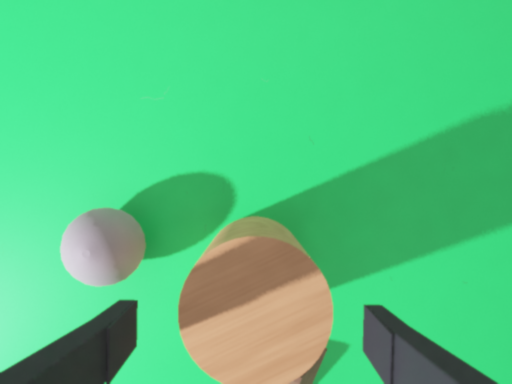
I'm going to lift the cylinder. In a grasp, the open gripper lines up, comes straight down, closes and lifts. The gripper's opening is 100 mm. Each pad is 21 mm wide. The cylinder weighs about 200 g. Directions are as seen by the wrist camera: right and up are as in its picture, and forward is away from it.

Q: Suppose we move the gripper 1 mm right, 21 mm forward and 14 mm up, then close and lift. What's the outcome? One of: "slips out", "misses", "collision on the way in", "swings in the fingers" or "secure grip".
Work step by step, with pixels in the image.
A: Open fingertips: (154, 278) and (352, 282)
Their height above the table: 70 mm
Way in: clear.
The fingers overlap it by 24 mm from their tips.
Width at the pads: 67 mm
Once gripped, the pads press on it head-on.
Weight: about 200 g
Center of mass: (255, 283), 8 mm horizontally from the middle of where it's gripped
The pads can hold that.
Answer: secure grip

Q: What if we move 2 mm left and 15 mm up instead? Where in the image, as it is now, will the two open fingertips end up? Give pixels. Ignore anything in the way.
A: (133, 288) and (359, 292)

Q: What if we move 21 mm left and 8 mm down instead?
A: (91, 340) and (316, 344)

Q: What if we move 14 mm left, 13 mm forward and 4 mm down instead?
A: (117, 321) and (325, 326)

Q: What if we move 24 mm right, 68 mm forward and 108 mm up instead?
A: (211, 113) and (368, 117)

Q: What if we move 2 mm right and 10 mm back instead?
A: (134, 332) and (376, 337)

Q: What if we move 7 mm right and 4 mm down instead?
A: (153, 333) and (378, 337)
